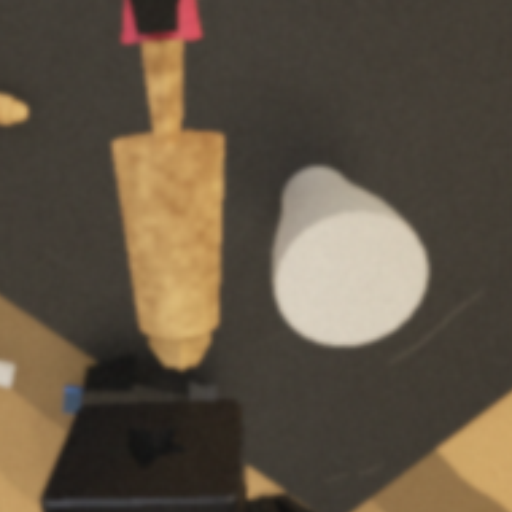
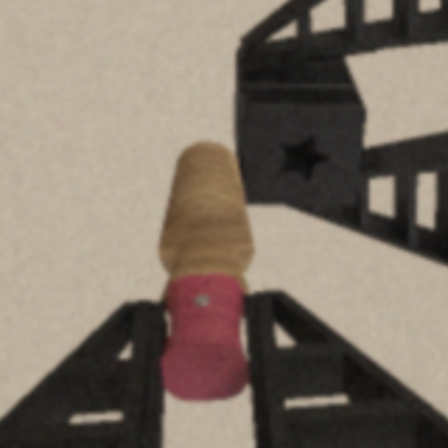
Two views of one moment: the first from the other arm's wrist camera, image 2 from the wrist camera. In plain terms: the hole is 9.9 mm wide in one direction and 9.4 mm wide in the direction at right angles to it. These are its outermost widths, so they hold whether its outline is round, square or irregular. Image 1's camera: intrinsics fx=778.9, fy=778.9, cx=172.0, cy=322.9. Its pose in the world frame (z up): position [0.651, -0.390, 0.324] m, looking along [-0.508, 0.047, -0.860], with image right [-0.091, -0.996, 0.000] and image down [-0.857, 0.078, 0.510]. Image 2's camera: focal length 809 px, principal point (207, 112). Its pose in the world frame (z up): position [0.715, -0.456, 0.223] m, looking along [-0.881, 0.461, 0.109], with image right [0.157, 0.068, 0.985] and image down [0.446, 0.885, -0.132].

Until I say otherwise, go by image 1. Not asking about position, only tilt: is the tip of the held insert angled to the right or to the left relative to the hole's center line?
Left
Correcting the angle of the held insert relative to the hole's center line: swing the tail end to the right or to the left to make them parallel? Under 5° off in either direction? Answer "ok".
ok
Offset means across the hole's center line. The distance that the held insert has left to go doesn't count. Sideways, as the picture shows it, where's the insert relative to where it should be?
Too far right
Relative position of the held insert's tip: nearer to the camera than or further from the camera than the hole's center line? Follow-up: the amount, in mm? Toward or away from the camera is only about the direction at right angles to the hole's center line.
16.4 mm further
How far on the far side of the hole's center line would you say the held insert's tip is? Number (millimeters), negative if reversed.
16.4
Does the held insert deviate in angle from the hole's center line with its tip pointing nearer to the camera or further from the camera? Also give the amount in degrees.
1° nearer
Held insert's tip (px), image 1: (181, 363)
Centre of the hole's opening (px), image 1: (148, 445)
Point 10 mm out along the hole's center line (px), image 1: (139, 366)
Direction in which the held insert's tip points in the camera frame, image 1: [0.06, 0.93, 0.37]
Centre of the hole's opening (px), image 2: (302, 158)
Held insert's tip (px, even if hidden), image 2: (207, 151)
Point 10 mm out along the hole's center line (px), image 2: (309, 188)
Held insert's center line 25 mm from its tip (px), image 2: (206, 233)
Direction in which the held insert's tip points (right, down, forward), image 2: [0.00, -0.43, 0.90]
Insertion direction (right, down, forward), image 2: [-0.02, -0.46, 0.89]
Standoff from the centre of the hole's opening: 2.0 mm
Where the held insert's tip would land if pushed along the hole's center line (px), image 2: (206, 145)
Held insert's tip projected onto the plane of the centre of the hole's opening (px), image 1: (182, 377)
